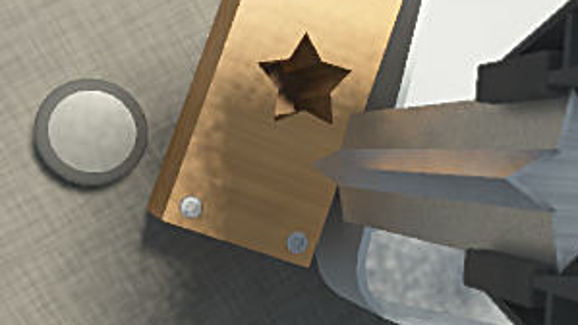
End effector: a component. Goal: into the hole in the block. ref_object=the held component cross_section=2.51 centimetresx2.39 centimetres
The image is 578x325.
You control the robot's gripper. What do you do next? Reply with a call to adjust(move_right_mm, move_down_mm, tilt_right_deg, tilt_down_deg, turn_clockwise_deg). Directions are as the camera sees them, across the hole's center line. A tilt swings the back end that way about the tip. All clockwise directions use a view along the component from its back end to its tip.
adjust(-5.5, -22.1, 0, 0, 16)

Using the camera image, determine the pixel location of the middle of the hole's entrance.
(305, 82)

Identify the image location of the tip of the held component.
(362, 168)

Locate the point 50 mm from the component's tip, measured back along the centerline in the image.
(440, 173)

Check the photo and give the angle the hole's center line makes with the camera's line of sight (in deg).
14°

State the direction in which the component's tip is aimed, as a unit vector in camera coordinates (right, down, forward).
[-0.40, -0.08, 0.91]

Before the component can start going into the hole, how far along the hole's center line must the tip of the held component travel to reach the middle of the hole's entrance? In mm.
Hard to tell when looking along the axis: probably 23 to 50 mm. A look from the side would settle it.

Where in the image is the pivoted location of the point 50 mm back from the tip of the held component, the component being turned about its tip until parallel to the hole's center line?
(440, 173)

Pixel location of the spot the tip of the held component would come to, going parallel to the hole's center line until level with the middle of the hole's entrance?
(326, 166)
